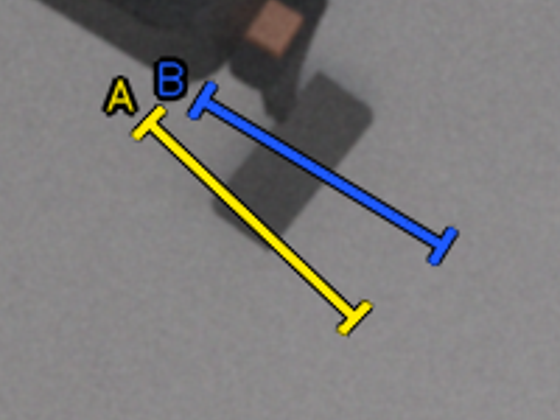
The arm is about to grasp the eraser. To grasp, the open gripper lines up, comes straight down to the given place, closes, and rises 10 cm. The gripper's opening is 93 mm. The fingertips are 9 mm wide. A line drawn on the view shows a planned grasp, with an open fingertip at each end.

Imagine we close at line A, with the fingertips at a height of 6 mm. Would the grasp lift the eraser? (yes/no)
yes
